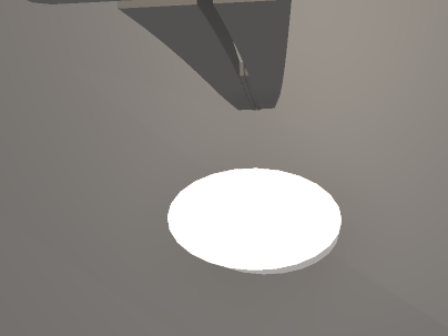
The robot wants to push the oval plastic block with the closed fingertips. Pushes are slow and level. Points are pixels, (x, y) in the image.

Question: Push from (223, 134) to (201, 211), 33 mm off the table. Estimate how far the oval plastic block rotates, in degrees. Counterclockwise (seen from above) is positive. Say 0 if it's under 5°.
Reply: 26

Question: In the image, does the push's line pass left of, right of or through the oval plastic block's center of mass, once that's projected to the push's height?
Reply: Left of it

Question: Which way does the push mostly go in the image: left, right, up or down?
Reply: down
